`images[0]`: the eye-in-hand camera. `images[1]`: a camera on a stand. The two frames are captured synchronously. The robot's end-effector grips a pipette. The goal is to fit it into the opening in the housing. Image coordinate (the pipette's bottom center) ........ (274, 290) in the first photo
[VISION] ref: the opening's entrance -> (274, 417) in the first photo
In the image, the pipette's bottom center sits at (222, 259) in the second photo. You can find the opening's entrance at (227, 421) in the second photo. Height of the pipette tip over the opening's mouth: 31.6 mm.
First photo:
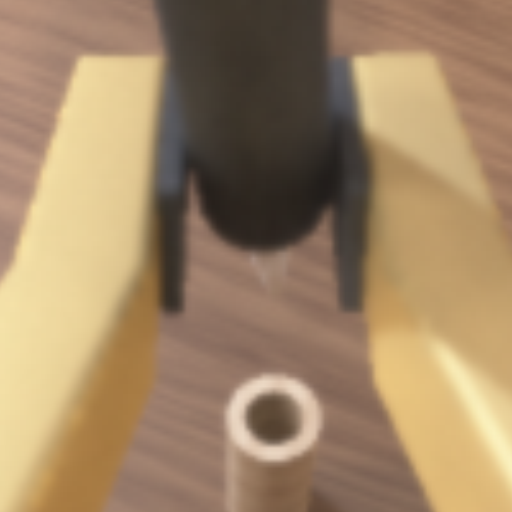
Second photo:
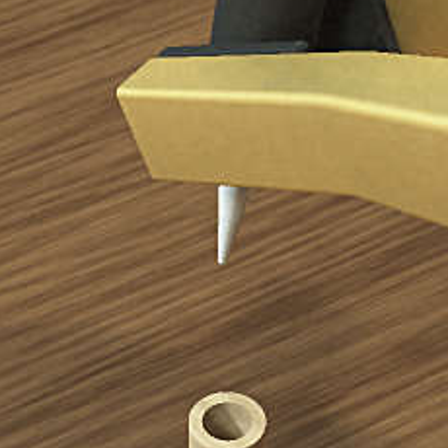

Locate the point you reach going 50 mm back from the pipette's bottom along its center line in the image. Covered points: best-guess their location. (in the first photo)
(250, 72)

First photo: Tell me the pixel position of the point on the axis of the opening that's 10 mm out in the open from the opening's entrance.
(276, 383)

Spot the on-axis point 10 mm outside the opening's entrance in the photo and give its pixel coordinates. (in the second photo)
(228, 373)

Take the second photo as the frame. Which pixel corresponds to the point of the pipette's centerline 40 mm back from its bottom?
(265, 27)

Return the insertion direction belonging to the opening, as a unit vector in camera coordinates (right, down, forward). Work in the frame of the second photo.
[0.00, 0.60, 0.80]

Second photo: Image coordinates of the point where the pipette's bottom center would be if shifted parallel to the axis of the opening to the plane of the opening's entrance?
(219, 422)

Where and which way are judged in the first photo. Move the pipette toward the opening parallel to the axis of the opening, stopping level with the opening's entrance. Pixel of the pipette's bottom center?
(267, 412)

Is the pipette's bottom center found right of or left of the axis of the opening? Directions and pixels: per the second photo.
Left

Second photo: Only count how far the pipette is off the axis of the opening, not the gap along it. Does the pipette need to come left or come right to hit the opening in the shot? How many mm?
Right, 1.0 mm

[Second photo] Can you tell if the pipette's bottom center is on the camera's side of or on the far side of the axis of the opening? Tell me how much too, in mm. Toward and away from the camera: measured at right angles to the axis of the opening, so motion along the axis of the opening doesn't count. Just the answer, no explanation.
Camera's side, 0.3 mm

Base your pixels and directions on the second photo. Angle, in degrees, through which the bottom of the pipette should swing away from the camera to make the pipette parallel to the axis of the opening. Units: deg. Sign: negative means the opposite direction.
-8.4

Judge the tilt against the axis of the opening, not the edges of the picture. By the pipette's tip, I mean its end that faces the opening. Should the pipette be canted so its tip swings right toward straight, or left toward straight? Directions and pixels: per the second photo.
Right

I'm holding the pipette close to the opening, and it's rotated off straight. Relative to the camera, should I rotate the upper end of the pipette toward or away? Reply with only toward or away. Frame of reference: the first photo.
away

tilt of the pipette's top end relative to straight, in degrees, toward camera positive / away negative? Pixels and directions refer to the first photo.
+9.8°
